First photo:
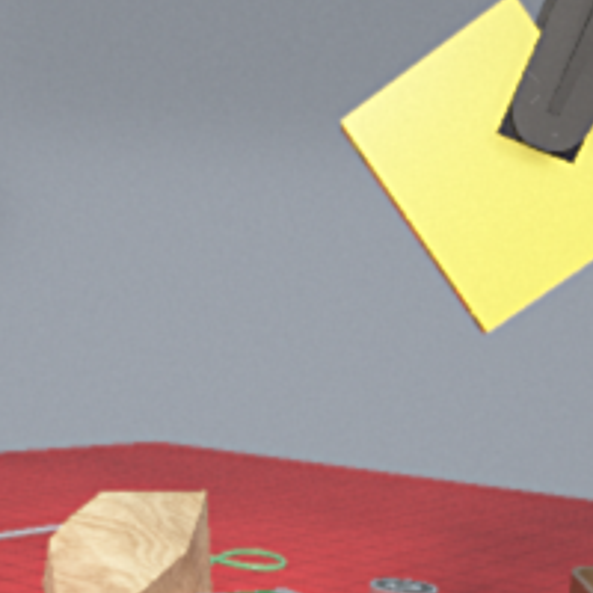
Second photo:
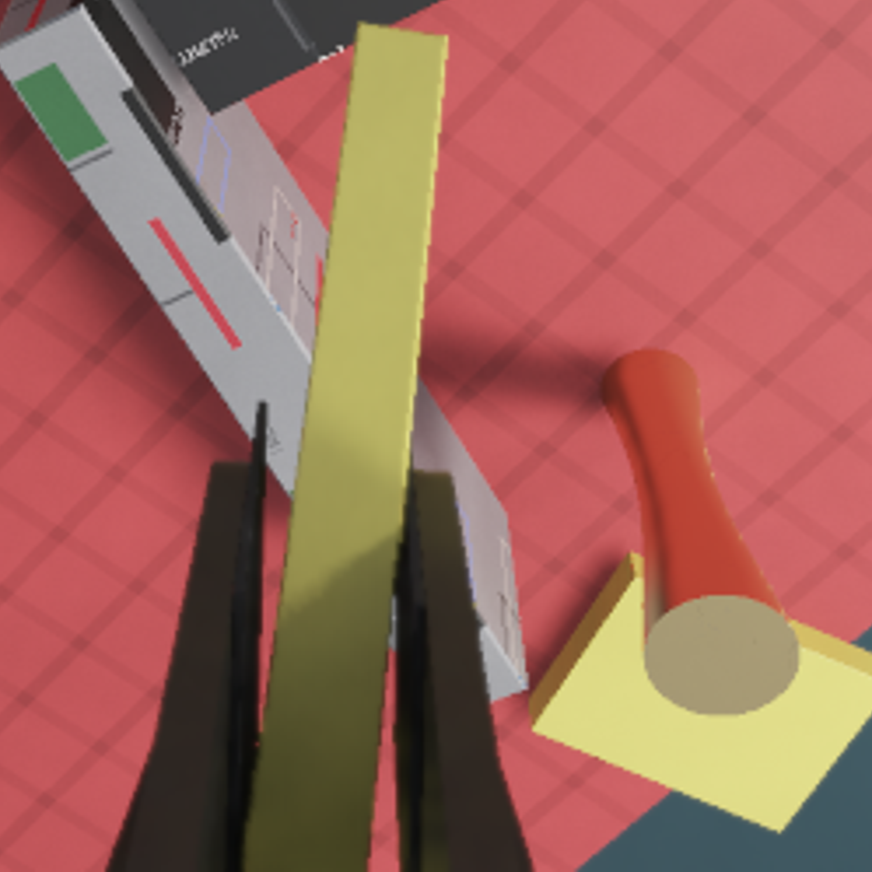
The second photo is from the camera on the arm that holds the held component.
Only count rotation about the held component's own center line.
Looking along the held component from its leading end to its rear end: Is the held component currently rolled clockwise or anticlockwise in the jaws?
Anticlockwise
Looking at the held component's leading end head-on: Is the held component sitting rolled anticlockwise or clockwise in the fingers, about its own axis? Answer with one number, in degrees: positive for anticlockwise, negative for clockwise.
7
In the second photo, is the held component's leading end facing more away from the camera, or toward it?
Away
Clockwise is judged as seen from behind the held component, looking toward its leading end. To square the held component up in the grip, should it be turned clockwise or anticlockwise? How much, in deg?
Anticlockwise, 7 degrees
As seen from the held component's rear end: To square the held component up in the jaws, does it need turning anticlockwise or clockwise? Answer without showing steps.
Anticlockwise
